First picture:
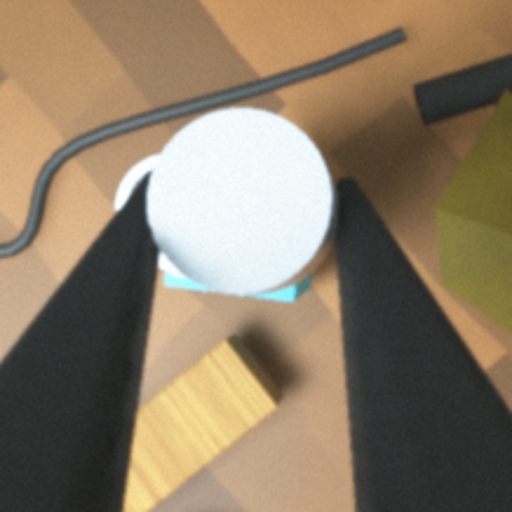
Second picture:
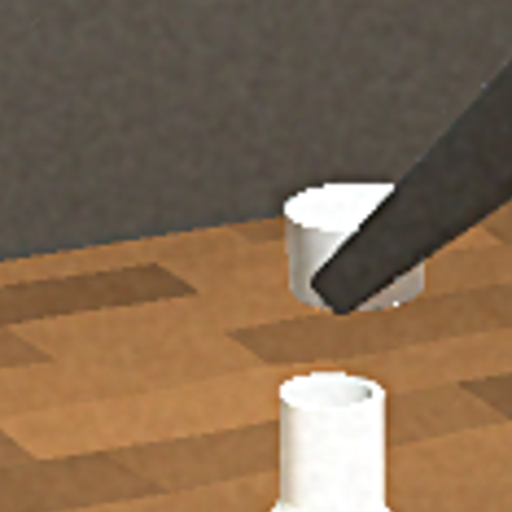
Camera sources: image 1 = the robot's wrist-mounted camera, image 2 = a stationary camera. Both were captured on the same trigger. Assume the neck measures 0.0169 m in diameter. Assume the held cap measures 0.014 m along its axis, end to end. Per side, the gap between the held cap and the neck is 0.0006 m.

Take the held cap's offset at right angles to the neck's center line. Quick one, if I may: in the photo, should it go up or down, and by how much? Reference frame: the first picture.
Up, 1.5 mm
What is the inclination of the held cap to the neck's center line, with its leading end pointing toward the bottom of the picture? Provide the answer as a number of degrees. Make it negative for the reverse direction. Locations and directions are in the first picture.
3
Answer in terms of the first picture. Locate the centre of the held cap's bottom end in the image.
(256, 212)
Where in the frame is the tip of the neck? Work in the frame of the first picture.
(169, 208)
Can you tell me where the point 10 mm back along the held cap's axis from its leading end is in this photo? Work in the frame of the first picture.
(243, 204)
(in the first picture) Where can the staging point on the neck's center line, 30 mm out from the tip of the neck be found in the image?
(116, 192)
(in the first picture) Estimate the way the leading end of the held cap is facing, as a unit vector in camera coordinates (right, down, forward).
[0.18, 0.13, 0.98]
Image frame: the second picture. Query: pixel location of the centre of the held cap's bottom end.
(357, 287)
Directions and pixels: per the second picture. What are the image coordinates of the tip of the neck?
(331, 391)
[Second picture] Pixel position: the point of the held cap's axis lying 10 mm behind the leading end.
(354, 231)
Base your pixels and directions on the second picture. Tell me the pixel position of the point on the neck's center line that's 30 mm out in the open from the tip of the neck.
(332, 217)
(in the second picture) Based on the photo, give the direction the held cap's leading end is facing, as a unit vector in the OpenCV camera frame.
[0.09, 0.96, 0.25]
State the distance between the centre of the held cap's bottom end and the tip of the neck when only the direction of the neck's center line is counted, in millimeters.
13.1 mm
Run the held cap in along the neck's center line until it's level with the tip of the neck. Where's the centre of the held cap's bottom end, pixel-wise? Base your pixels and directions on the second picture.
(356, 361)
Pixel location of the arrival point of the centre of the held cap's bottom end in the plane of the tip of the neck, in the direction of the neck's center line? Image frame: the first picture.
(266, 217)
